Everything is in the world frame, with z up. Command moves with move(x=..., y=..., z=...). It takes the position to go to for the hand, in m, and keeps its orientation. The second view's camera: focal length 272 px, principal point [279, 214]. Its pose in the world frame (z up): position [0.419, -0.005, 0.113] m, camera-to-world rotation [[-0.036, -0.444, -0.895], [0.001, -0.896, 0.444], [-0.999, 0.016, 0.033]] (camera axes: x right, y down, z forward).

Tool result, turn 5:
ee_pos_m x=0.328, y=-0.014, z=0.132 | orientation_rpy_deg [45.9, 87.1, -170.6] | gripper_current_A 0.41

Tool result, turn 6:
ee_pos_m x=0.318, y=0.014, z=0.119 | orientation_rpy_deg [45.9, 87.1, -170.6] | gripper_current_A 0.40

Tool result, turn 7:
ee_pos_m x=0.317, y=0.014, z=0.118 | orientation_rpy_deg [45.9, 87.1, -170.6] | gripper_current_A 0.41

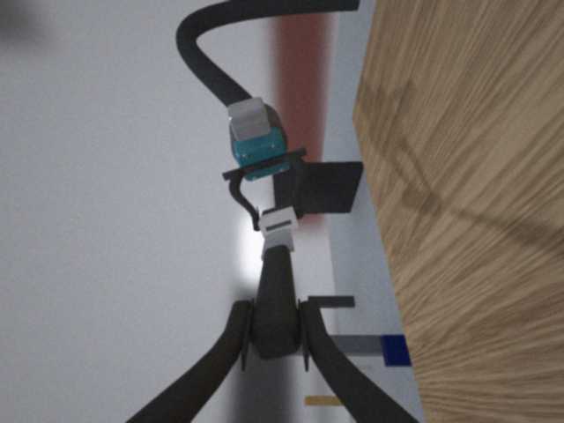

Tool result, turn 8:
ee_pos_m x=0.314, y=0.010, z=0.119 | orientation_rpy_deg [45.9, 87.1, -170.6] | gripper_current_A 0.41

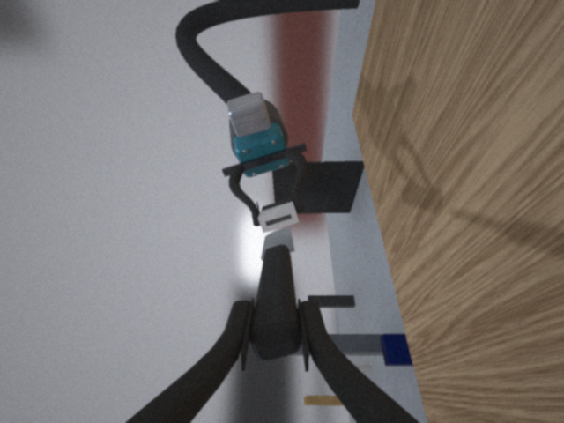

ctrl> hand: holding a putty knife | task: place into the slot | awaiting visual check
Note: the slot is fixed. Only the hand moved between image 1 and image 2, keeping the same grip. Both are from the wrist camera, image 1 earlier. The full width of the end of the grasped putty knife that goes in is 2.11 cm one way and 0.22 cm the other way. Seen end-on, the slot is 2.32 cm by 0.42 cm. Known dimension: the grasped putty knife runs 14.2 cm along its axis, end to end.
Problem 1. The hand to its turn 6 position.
move(x=0.318, y=0.014, z=0.119)
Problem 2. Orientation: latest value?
[45.9, 87.1, -170.6]
